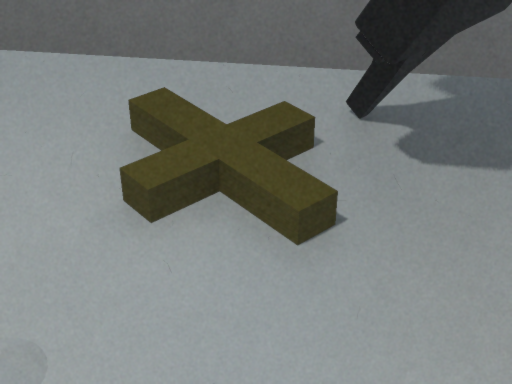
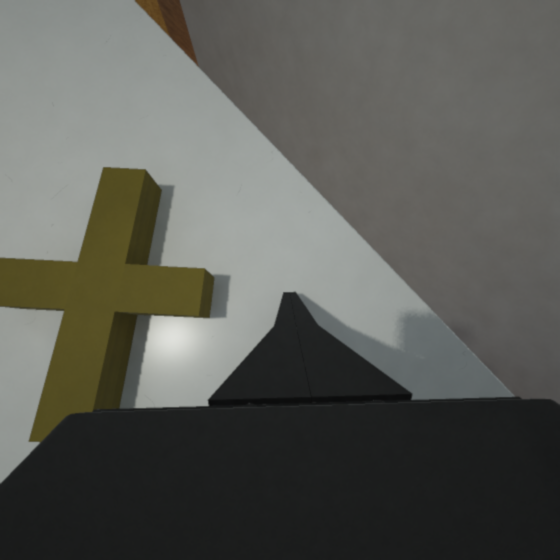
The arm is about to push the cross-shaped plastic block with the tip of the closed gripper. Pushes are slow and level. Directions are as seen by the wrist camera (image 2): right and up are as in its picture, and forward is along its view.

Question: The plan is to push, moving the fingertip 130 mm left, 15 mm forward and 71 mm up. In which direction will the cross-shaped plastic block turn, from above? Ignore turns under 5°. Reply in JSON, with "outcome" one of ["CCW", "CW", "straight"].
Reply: {"outcome": "CCW"}
